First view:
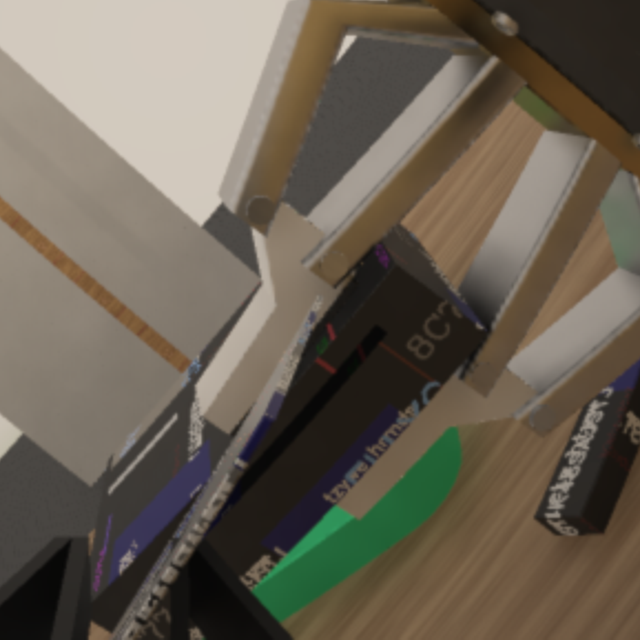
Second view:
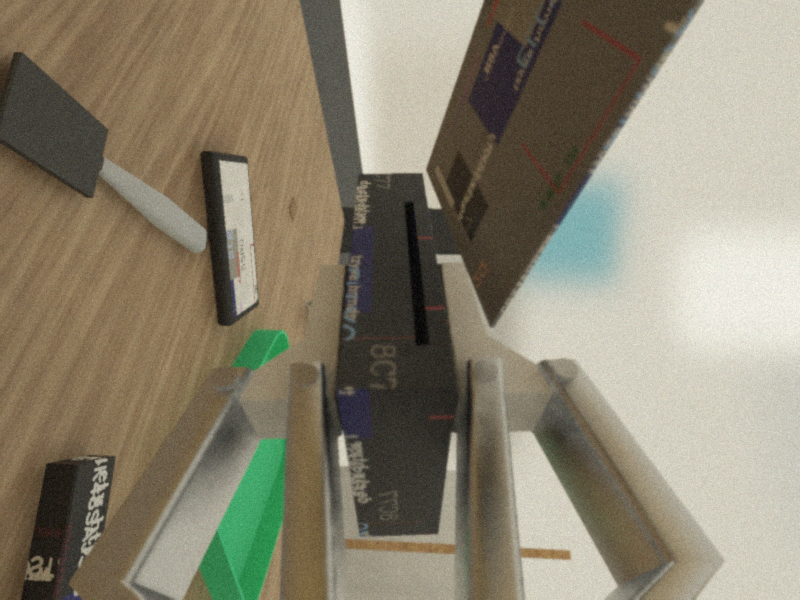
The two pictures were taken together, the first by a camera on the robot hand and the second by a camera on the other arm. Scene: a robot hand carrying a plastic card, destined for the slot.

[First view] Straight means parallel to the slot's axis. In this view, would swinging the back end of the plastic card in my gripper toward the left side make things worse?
Yes
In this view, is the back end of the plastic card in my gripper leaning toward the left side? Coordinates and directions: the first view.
Yes
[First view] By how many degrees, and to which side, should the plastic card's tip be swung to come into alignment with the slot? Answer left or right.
8 degrees, left
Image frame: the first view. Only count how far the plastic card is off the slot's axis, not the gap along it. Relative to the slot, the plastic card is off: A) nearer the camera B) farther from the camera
A
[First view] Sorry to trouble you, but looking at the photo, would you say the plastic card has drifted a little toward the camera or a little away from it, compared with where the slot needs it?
toward
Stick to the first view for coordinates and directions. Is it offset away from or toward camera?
Toward
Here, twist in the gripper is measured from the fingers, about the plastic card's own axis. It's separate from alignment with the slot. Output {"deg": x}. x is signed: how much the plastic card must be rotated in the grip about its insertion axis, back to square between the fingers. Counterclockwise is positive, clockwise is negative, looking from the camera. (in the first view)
{"deg": 30}
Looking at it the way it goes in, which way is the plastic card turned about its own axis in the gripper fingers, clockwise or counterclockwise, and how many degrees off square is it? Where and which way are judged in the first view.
30° clockwise
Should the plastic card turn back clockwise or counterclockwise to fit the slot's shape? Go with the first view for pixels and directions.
clockwise
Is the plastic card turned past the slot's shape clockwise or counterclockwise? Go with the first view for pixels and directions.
counterclockwise
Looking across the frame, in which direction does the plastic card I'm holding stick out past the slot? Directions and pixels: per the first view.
To the left.
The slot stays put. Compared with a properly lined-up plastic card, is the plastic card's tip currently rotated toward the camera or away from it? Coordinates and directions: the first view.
The tip is rotated 14° away from the camera.
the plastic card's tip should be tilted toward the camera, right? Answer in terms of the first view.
yes
